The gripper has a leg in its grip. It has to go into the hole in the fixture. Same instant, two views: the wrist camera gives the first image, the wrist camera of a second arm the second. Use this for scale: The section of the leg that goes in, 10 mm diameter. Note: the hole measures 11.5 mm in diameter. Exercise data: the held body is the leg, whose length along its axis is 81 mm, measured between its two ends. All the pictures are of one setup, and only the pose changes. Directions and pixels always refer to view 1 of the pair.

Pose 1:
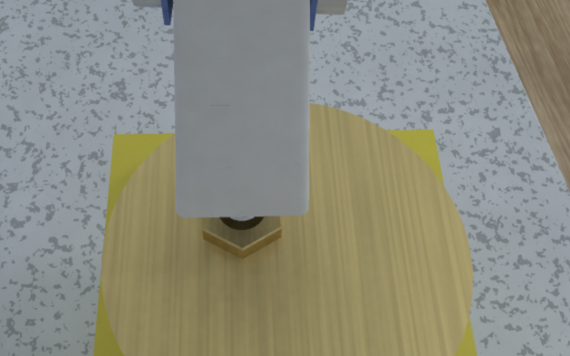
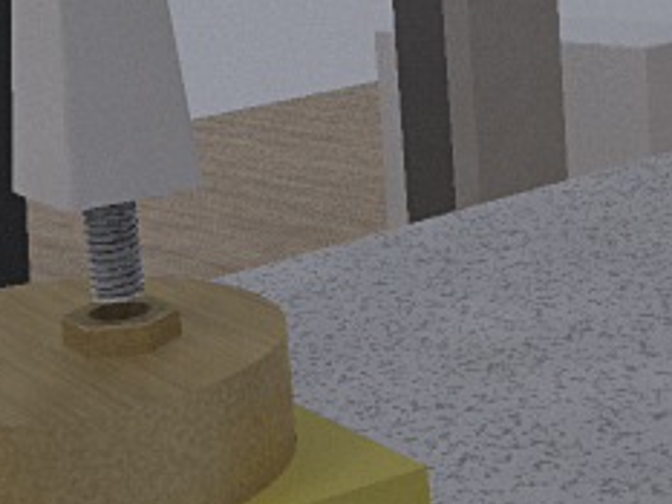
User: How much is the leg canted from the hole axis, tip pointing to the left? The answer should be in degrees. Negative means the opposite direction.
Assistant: 0
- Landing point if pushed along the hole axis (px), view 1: (241, 207)

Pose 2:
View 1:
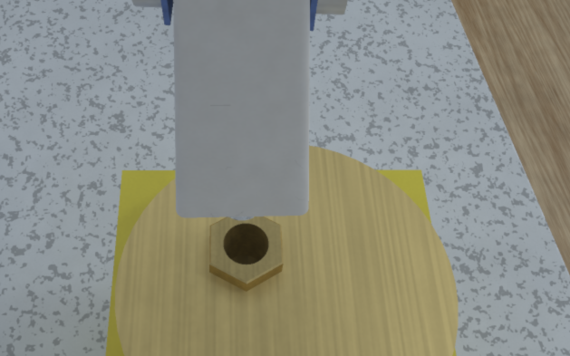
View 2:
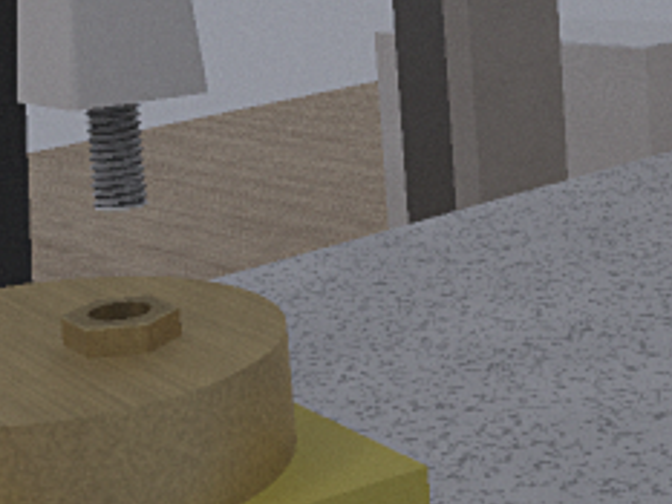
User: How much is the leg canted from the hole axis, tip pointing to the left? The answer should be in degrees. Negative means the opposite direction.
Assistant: -2
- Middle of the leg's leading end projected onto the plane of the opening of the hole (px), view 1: (239, 238)

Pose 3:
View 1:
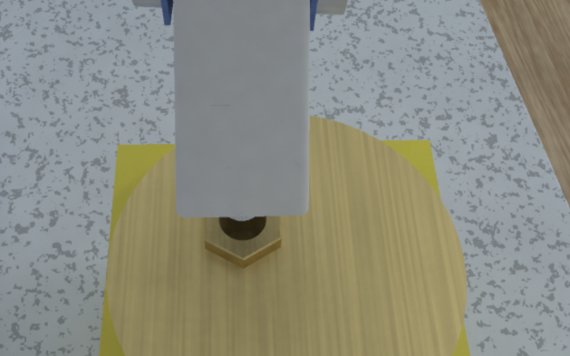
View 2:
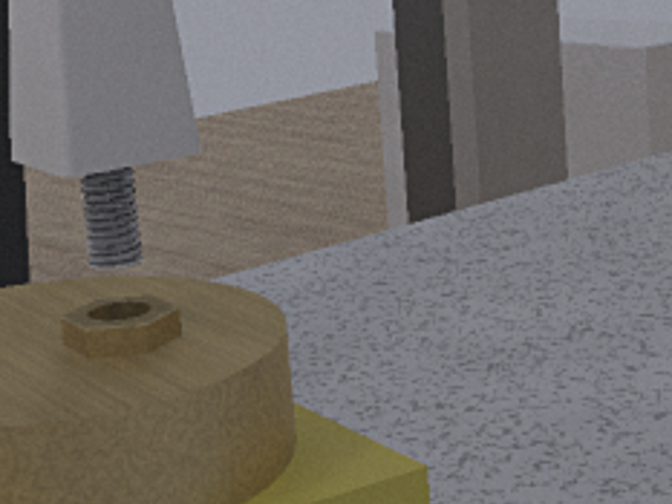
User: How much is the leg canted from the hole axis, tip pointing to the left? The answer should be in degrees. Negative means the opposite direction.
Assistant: 0
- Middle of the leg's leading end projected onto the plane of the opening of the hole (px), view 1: (241, 218)
